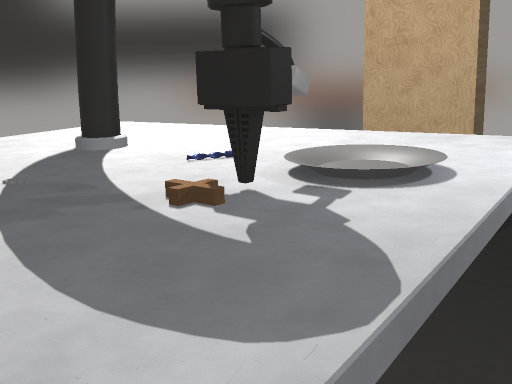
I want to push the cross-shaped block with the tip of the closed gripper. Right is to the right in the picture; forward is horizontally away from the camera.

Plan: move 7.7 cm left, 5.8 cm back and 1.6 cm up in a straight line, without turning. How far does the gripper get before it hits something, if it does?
About 3.6 cm
